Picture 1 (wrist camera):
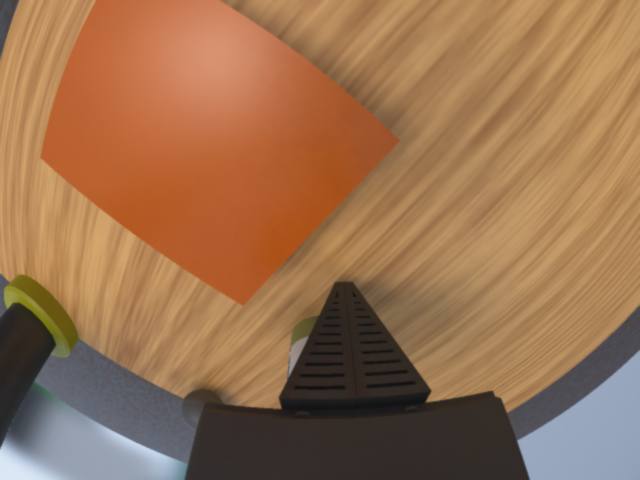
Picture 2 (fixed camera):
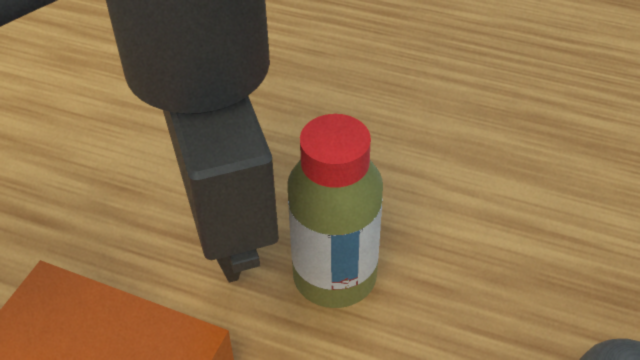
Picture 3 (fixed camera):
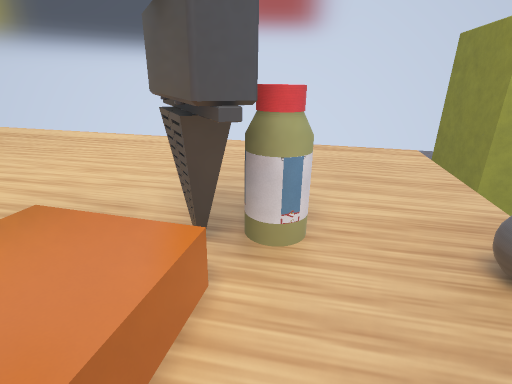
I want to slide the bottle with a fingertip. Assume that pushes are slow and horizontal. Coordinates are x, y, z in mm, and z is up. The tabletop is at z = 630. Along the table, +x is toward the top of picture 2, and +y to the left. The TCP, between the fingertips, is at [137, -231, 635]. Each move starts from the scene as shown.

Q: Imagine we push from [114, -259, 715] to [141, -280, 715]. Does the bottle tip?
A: Yes

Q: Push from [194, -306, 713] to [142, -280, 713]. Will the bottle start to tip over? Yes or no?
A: Yes
